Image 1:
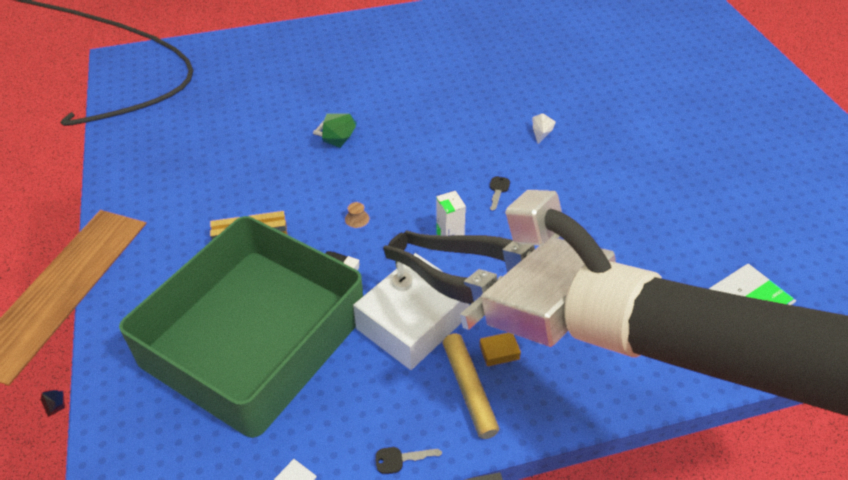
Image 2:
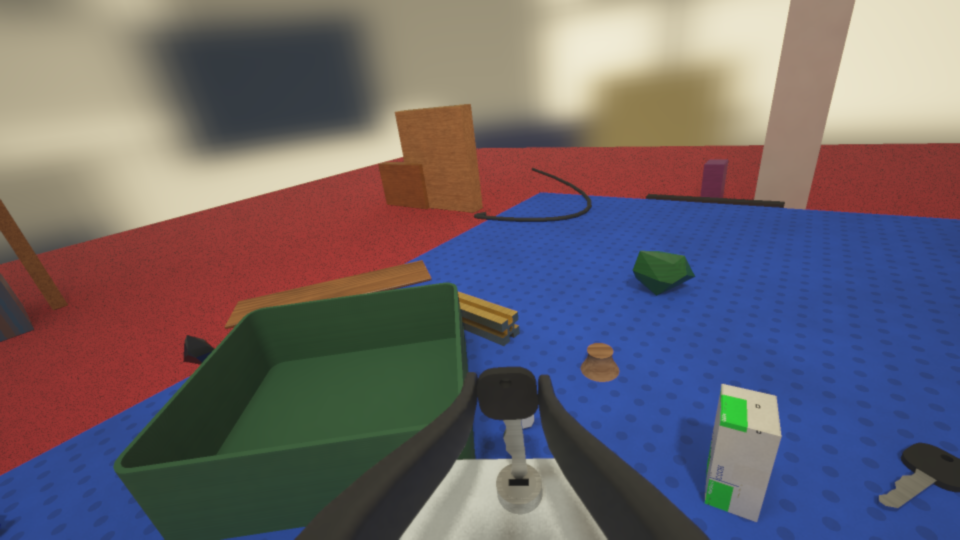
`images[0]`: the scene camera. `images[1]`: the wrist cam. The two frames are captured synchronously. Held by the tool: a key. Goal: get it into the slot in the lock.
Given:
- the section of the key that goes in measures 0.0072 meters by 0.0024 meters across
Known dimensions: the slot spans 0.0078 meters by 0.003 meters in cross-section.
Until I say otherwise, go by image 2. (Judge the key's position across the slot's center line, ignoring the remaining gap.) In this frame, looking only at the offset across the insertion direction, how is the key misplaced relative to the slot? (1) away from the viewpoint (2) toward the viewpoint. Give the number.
1
